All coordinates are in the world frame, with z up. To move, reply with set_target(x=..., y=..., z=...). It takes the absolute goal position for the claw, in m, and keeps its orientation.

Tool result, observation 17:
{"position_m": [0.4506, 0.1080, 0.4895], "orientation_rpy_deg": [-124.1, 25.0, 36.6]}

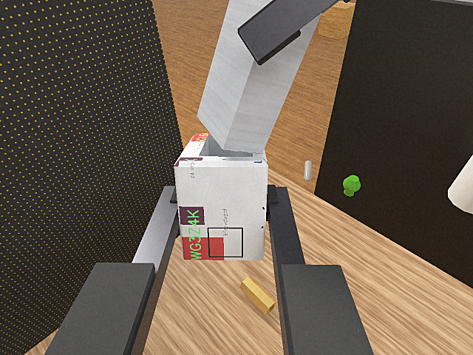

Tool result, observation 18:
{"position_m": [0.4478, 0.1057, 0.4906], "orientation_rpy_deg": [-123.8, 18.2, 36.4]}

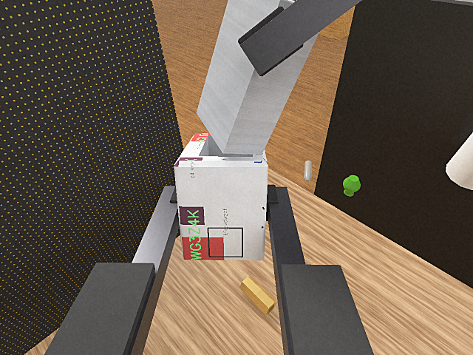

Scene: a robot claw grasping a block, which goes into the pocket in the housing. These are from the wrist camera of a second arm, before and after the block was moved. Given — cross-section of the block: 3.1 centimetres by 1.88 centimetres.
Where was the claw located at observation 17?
[0.4506, 0.1080, 0.4895]

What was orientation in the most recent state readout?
[-123.8, 18.2, 36.4]

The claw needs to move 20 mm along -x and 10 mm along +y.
set_target(x=0.4278, y=0.1157, z=0.4906)
